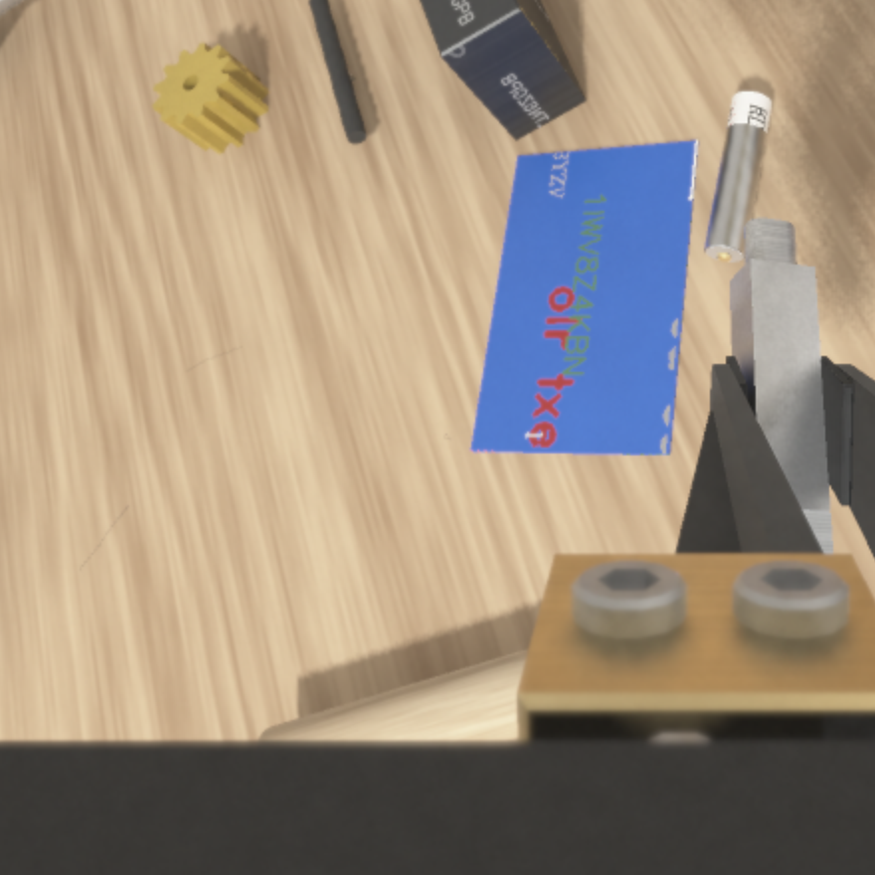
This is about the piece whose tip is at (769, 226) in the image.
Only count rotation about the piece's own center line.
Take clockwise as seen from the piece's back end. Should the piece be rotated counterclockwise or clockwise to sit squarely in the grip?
counterclockwise
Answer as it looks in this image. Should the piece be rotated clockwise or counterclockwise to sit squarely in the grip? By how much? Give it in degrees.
17° counterclockwise
